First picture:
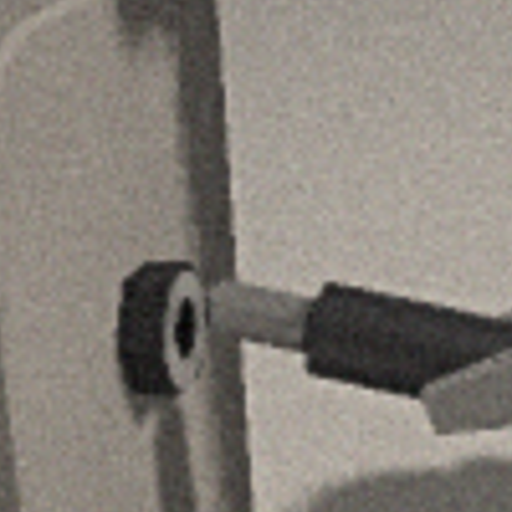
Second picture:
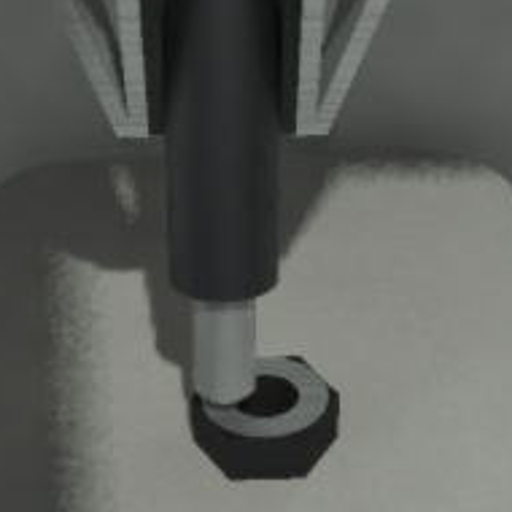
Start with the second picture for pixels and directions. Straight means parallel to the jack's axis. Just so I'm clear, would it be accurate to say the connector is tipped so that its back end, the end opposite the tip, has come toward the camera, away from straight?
No
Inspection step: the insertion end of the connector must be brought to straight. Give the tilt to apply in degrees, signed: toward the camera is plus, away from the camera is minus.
-10°
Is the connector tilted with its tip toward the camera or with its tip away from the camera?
It's tilted 10° with its tip toward the camera.
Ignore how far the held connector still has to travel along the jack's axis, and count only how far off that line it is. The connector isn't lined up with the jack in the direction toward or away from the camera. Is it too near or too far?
Too near
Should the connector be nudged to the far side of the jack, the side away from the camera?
Yes
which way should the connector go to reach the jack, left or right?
right
